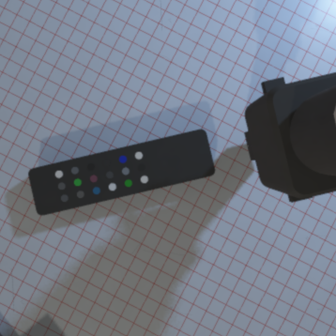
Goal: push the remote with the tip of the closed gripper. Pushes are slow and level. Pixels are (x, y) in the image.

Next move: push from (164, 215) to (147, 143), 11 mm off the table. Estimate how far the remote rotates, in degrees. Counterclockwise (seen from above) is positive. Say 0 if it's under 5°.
35

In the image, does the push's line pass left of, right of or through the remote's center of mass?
Right of it

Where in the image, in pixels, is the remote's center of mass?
(123, 171)

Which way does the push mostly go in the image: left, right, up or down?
up
